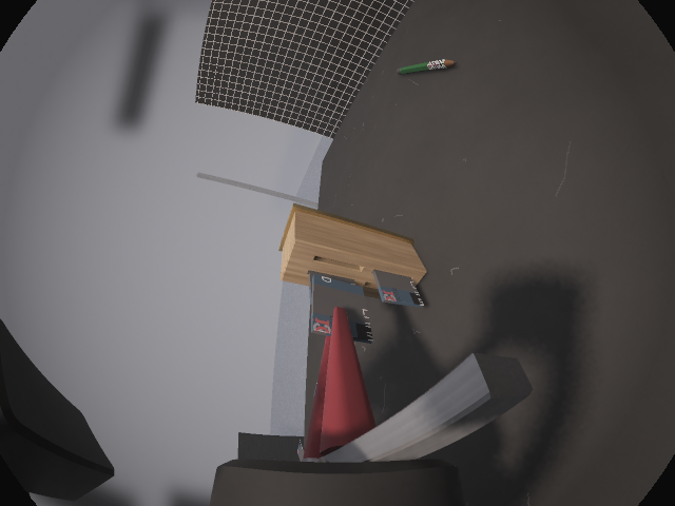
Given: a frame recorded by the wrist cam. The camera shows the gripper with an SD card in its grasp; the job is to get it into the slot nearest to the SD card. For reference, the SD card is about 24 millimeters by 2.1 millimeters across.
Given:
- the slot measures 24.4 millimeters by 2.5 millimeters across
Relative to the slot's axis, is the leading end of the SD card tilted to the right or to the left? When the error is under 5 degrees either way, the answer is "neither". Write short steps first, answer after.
Leading end at (337, 281)
10 mm back along its center line: (339, 296)
If it were straight, that would be at (340, 298)
The difference has a component of 1.2 px to the left
At about 2.32 px/mm, that's 1.2 / 2.32 = 0.5 mm
Its back end leans asin(0.5 / 10) = 3° that way, so its leading end points to the right
Final answer: neither
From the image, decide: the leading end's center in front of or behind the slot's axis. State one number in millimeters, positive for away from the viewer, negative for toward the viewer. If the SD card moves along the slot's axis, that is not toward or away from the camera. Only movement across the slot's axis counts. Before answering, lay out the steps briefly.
Leading end at (337, 281), slot at (339, 264)
Gap along the axis ≈ 7.9 mm
Pushed straight in, it lands at (335, 270)
Its miss has a component of 5.5 px away from the viewer
Scale that way ≈ 1.53 px/mm
Offset = 5.5 / 1.53 = 3.6 mm
Final answer: 3.6
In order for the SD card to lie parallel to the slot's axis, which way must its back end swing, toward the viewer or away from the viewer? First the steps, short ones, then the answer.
If it were straight, the SD card would be seen about 46° from end-on
It's seen about 40° from end-on
Its back end leans 46 - 40 = 6° toward the viewer, so its leading end points away from the viewer
Final answer: away
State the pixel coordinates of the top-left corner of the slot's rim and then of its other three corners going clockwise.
(315, 256), (362, 267), (360, 271), (313, 260)
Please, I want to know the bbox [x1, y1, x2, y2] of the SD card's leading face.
[312, 273, 362, 289]
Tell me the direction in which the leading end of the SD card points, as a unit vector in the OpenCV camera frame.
[-0.06, -0.55, 0.84]
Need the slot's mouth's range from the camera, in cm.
11.6 cm
